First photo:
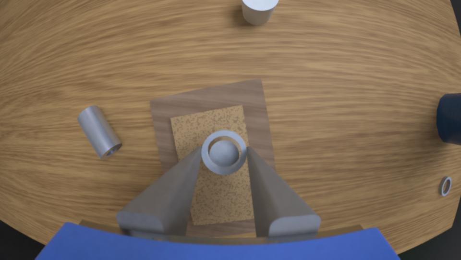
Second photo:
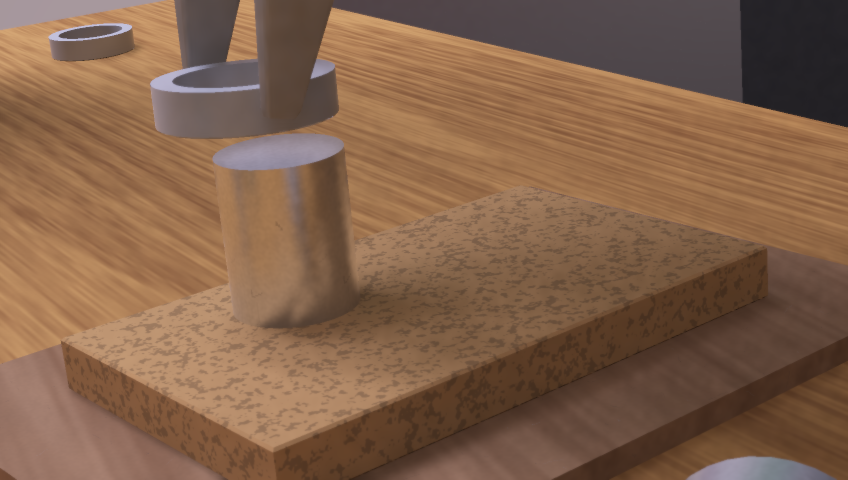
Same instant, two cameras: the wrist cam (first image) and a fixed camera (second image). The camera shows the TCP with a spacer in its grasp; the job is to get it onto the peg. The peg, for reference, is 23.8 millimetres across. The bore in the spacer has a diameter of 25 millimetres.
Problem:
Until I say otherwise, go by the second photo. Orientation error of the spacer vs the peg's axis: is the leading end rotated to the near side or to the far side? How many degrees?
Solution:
3° to the near side
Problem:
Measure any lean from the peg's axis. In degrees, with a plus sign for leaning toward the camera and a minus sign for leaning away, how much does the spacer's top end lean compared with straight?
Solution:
-3°
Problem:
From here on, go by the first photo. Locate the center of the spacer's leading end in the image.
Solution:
[224, 150]
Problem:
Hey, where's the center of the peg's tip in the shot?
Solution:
[224, 155]
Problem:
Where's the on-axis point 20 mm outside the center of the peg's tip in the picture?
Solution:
[222, 160]
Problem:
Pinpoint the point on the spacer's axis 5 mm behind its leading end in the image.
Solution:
[224, 152]
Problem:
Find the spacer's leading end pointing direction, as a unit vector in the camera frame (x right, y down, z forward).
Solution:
[0.00, -0.10, 0.99]
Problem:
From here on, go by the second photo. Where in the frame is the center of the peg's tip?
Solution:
[278, 151]
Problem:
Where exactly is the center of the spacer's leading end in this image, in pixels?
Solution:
[248, 118]
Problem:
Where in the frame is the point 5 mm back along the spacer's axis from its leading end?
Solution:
[244, 91]
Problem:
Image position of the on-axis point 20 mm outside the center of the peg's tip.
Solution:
[265, 42]
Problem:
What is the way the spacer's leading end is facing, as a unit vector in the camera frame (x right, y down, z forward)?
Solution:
[0.08, 0.96, 0.27]
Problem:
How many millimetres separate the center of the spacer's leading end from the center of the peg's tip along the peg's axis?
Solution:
6.9 mm
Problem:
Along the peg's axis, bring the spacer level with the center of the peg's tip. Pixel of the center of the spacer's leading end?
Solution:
[252, 155]
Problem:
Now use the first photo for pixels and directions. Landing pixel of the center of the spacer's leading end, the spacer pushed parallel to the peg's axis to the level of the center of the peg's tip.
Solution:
[225, 149]
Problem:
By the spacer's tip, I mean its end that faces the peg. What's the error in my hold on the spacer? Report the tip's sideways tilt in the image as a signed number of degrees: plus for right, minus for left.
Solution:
-2°
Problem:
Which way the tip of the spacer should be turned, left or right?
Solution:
It should be turned to the right.
